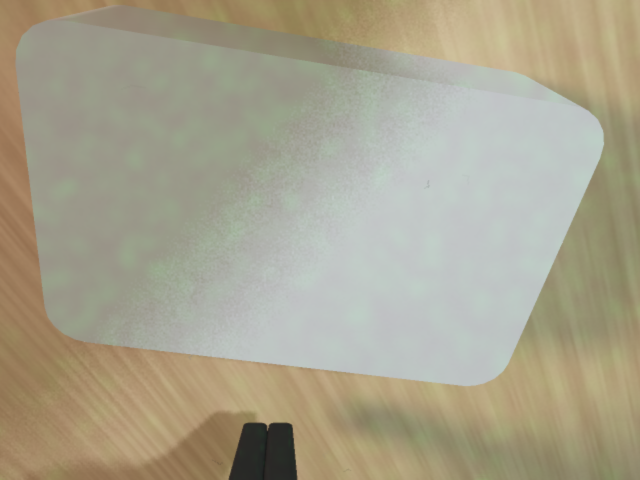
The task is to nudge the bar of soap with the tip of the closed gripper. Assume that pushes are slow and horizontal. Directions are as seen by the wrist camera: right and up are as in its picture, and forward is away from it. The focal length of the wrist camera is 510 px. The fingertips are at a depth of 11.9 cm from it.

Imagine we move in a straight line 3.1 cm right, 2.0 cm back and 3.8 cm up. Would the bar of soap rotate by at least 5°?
Yes.
